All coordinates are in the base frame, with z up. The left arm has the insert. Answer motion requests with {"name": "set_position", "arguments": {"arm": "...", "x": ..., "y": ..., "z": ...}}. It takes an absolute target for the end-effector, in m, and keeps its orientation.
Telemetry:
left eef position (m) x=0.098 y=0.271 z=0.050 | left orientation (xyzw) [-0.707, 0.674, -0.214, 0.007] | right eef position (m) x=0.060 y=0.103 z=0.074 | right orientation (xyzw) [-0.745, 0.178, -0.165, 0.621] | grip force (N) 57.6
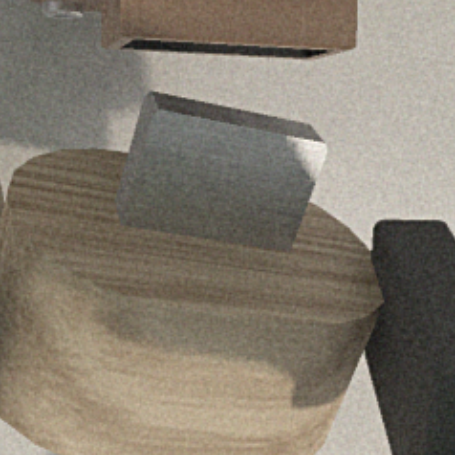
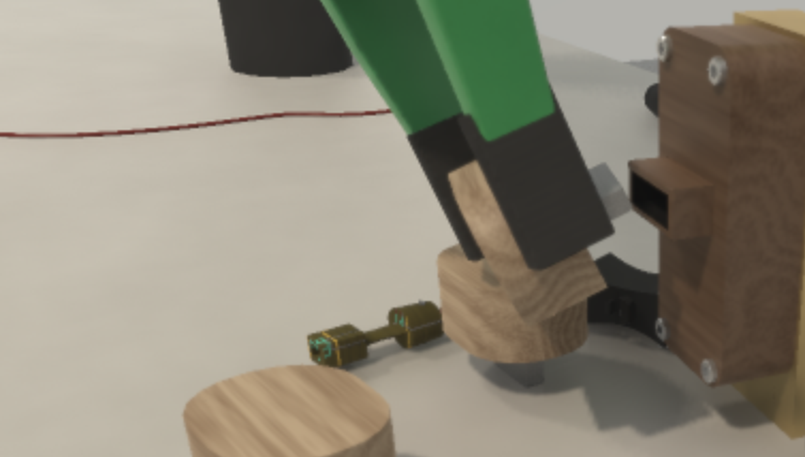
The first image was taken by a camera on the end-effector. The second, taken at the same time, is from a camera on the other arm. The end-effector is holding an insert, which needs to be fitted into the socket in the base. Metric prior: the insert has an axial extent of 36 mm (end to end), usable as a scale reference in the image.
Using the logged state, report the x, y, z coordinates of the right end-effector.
x=0.060 y=0.103 z=0.074
